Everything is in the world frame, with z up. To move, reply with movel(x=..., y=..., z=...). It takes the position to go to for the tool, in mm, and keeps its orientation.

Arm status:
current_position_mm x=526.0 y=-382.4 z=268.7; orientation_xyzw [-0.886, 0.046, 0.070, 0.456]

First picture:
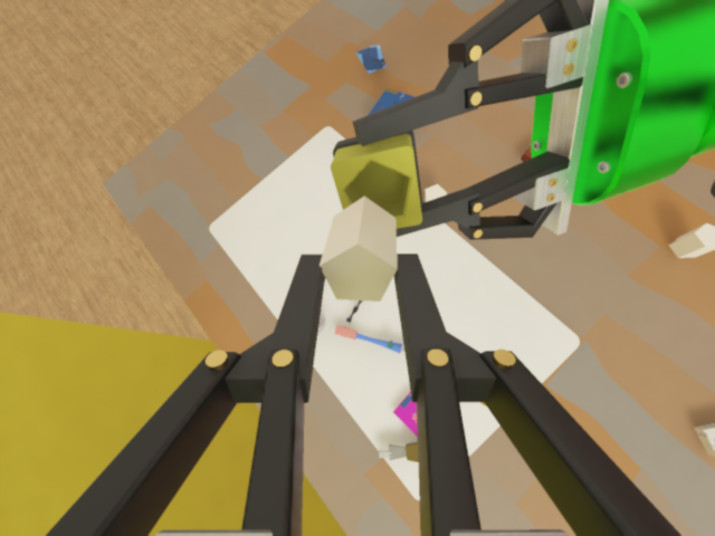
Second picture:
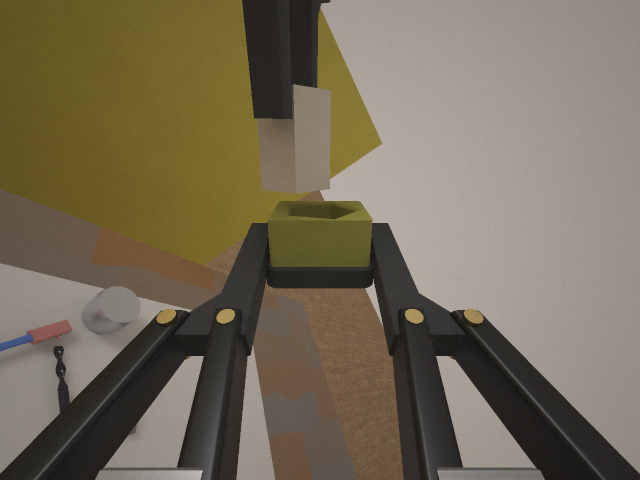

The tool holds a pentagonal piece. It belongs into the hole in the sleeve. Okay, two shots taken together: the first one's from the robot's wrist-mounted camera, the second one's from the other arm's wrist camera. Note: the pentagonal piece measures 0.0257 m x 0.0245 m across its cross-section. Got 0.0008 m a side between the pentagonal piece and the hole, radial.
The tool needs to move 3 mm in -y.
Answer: movel(x=526.0, y=-385.4, z=268.7)
